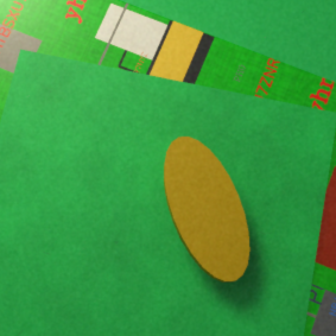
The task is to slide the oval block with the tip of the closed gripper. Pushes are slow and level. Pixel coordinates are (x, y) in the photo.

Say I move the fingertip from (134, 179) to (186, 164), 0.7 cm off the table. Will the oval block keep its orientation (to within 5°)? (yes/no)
no
